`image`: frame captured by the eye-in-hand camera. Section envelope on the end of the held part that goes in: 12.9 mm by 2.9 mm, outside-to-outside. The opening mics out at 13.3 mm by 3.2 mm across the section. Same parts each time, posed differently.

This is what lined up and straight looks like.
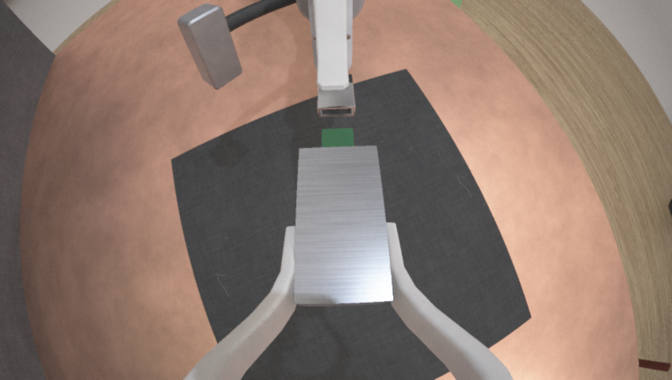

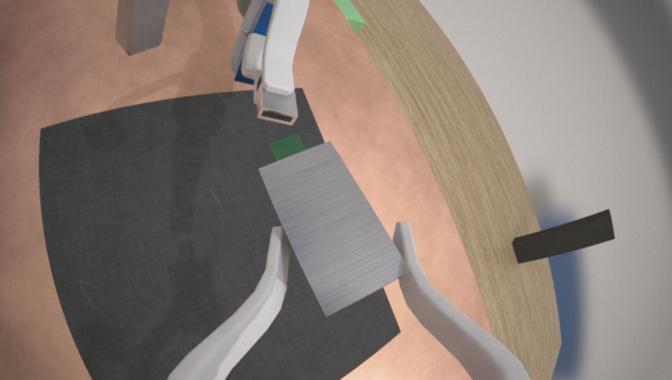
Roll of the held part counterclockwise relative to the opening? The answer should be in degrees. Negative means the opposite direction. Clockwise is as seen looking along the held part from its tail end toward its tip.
29
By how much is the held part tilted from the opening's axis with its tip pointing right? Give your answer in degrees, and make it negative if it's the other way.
-16
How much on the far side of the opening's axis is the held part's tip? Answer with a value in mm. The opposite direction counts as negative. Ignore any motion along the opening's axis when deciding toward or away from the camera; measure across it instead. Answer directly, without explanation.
5.4
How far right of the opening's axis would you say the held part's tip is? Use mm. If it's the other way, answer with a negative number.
1.6
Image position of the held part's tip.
(283, 140)
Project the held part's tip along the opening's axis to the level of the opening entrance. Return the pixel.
(281, 125)

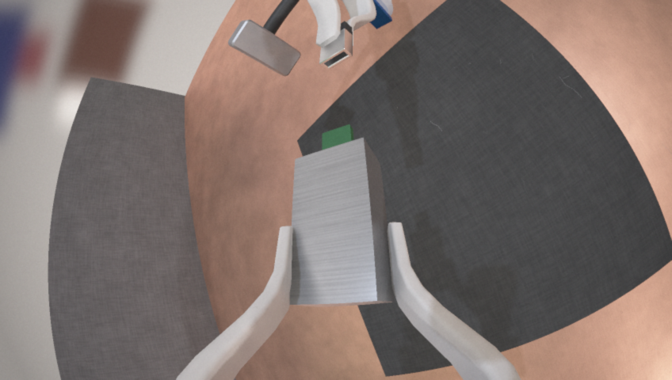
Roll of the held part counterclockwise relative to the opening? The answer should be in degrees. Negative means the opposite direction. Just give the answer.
-16
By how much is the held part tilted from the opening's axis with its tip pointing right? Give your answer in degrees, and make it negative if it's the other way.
-3
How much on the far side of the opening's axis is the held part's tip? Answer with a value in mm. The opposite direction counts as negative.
2.3
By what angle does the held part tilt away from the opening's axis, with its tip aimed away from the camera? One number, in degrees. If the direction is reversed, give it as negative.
10
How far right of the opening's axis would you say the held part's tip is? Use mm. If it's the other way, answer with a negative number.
2.1
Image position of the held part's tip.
(337, 130)
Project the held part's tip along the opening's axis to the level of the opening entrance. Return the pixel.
(339, 63)

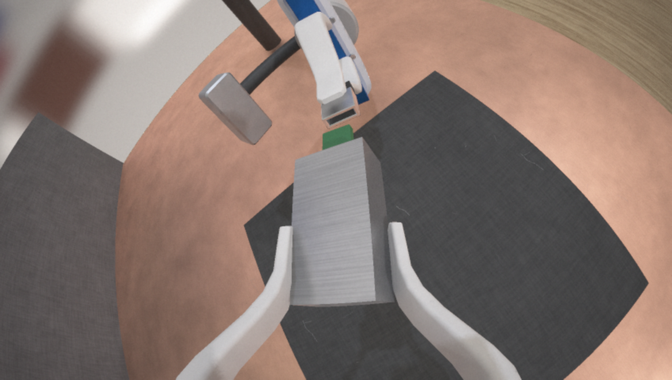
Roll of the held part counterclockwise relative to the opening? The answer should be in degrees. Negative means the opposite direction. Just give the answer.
1
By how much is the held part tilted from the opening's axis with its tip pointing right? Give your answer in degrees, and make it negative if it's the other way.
4
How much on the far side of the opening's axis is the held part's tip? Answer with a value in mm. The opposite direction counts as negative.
-0.3
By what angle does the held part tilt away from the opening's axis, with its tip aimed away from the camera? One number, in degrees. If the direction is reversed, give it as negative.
-11
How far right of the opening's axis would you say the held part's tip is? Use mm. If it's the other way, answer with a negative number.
-2.3
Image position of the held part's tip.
(337, 130)
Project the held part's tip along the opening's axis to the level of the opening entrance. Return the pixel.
(335, 117)

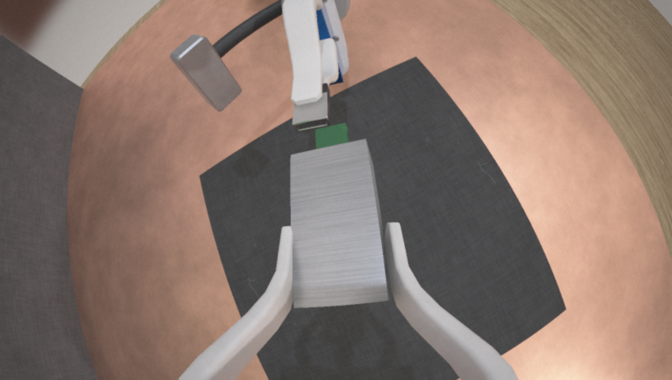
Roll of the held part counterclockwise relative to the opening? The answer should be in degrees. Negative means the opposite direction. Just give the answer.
1
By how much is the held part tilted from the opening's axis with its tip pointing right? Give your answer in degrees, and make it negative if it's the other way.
-3
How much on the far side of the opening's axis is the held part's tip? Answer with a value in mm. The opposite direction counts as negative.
-7.3
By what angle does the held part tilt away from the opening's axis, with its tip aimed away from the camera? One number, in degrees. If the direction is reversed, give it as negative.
-1
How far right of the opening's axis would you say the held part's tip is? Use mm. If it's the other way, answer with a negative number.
8.5
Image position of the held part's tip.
(331, 127)
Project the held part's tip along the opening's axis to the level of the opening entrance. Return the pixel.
(330, 114)
